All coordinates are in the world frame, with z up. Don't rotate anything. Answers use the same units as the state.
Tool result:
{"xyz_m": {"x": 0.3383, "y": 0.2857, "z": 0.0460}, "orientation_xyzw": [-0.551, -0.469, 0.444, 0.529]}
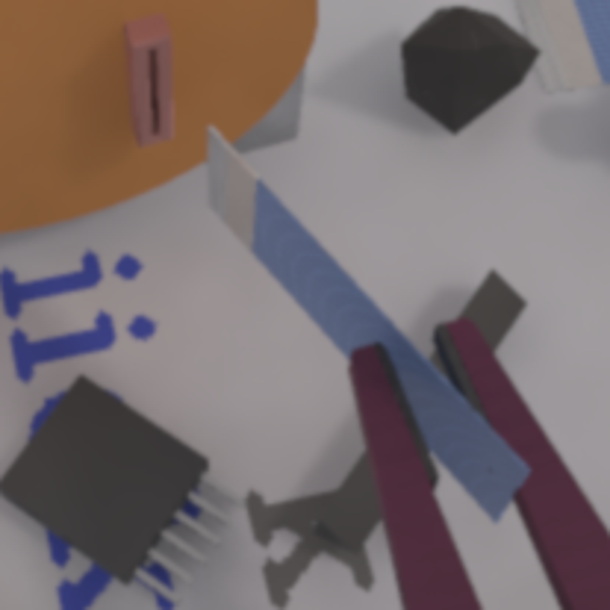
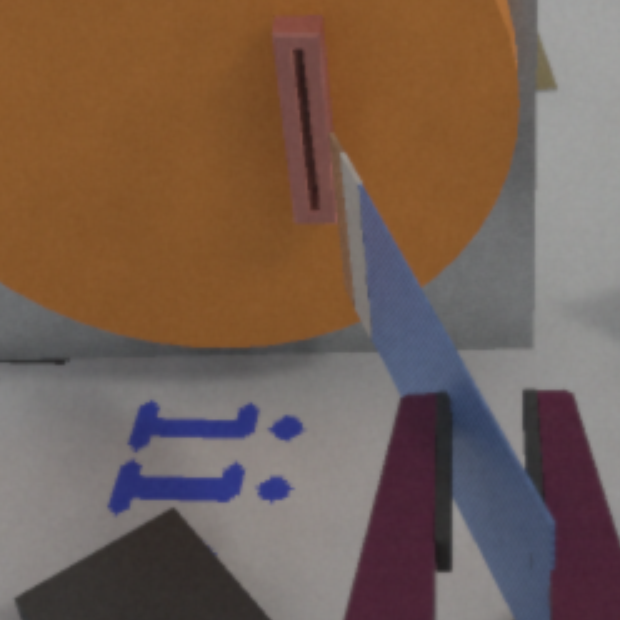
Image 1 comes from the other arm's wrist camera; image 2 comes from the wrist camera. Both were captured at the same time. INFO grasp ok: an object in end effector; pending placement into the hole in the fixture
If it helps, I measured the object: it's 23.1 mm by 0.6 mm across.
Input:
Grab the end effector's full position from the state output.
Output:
{"x": 0.3383, "y": 0.2857, "z": 0.0460}
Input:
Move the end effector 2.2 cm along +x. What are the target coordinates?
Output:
{"x": 0.3603, "y": 0.2857, "z": 0.0460}
